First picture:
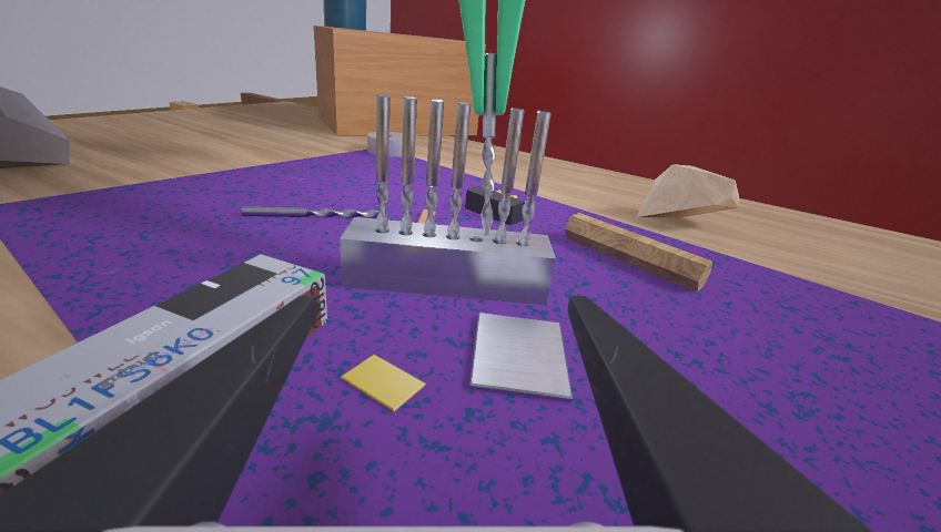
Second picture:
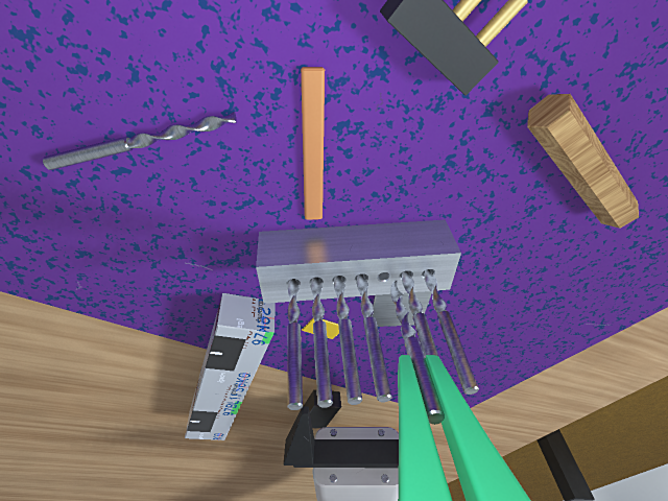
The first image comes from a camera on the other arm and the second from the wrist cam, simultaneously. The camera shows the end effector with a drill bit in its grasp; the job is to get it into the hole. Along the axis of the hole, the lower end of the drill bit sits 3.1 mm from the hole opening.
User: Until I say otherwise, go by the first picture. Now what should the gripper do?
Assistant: Tilt the drill bit's tail end 5 degrees to the right and 20 degrees toward the viewer, pivoting on its leading end. Move the drill bit 4.3 mm to the left and 1.9 mm away from the viewer. Then push it straight in.
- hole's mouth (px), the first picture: (476, 239)
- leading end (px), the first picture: (486, 235)
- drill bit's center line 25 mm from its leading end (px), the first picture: (488, 176)
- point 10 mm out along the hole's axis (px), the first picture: (478, 217)
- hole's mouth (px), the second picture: (384, 277)
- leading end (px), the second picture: (394, 284)
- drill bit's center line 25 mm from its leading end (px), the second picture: (403, 316)
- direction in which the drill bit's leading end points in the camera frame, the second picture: [0.00, -0.38, 0.92]
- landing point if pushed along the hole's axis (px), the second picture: (392, 279)
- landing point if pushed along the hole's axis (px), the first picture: (485, 241)
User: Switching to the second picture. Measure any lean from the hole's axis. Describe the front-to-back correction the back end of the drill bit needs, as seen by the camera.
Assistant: Leaning away from the camera
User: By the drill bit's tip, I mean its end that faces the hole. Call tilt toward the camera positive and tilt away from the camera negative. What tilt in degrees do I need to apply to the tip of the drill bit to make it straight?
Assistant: +21°
